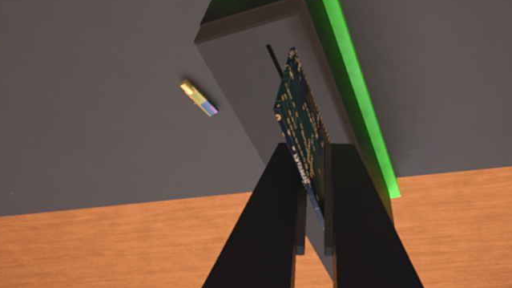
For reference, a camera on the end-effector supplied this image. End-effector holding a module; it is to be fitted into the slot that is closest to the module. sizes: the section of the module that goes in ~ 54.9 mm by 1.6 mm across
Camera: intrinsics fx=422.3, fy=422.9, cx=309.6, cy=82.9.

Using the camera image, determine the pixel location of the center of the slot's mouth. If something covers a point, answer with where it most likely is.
[291, 95]
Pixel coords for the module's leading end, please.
[316, 109]
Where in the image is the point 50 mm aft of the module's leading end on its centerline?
[314, 174]
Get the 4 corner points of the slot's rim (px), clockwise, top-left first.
[265, 46], [270, 44], [312, 137], [308, 138]
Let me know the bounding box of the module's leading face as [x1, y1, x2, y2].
[291, 48, 339, 165]
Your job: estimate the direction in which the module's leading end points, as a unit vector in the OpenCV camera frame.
[0.03, -0.32, 0.95]
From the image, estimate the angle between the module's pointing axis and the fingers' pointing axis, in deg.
18°
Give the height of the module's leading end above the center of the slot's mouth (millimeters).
15.2 mm
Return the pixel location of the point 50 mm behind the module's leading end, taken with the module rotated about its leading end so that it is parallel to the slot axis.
[313, 214]
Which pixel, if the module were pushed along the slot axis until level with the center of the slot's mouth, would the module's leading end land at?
[316, 86]
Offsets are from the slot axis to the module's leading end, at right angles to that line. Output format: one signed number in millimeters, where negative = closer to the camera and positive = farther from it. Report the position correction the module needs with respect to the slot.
5.8
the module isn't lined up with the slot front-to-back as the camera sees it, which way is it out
forward, toward the camera
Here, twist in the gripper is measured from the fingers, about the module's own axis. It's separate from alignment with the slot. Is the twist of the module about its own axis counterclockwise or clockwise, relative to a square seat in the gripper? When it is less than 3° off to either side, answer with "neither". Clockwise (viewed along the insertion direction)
Counterclockwise
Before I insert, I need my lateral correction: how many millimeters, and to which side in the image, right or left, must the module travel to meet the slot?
10.9 mm, left
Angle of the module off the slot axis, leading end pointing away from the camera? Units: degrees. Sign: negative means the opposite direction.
18
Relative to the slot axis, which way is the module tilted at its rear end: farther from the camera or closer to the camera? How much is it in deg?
Closer, 18°
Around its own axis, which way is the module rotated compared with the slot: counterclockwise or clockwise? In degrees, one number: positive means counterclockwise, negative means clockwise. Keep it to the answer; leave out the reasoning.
2
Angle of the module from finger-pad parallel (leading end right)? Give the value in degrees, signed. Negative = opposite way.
0
